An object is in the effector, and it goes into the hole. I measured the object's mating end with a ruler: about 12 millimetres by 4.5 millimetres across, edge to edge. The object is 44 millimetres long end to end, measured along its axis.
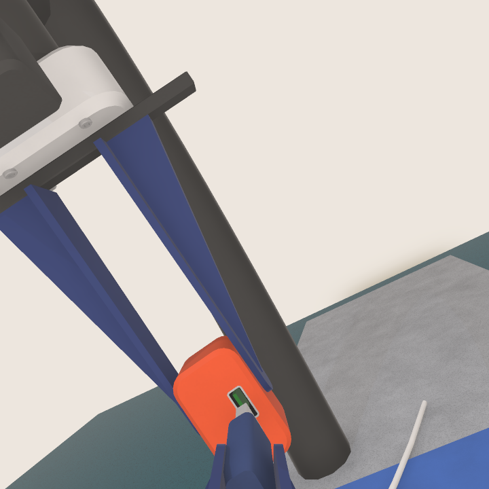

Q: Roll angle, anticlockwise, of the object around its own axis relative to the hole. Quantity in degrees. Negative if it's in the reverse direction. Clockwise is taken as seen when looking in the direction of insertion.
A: -2
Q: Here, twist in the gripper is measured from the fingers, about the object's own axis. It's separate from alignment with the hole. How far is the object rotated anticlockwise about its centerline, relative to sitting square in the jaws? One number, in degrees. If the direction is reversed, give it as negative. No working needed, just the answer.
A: 32
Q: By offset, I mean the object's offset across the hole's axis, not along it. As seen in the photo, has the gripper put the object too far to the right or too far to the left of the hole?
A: It has put it too far to the right.
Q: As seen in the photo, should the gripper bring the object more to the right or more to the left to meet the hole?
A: It should bring it more to the left.
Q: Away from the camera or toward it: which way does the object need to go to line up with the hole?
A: toward
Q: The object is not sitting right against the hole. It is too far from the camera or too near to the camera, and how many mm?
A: Too far from the camera, by 4.1 mm.
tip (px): (249, 419)
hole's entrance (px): (243, 404)
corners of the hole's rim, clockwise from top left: (228, 394), (239, 386), (258, 414), (247, 421)
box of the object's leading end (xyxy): [235, 402, 263, 436]
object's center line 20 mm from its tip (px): (249, 447)
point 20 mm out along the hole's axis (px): (243, 428)
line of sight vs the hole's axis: 22 degrees
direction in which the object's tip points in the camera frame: [0.01, 0.02, 1.00]
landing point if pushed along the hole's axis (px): (249, 415)
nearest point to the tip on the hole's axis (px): (243, 408)
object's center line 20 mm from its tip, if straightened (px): (251, 447)
